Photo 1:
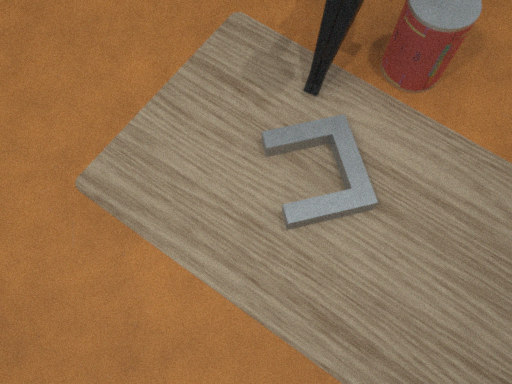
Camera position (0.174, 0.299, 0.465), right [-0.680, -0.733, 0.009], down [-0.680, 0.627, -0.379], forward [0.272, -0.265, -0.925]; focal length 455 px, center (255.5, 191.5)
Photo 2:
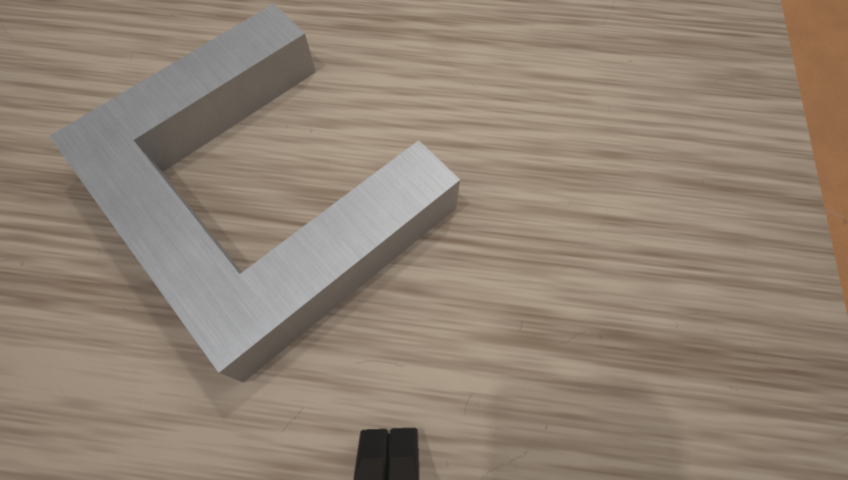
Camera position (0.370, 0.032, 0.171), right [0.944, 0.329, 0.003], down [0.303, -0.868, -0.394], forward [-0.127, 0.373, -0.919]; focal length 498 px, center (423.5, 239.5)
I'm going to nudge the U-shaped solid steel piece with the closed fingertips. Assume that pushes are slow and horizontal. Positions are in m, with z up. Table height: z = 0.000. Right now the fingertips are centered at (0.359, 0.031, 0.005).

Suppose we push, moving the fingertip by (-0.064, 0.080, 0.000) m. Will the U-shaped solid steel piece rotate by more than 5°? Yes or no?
Yes
